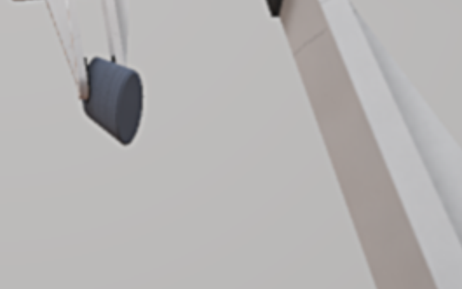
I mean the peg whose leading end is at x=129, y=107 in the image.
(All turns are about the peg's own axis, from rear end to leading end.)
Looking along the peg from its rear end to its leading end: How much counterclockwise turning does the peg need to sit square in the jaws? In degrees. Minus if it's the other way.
-12
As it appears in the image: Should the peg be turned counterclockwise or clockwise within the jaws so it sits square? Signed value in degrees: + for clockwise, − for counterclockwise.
-12
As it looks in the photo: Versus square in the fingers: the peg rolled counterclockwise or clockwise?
clockwise
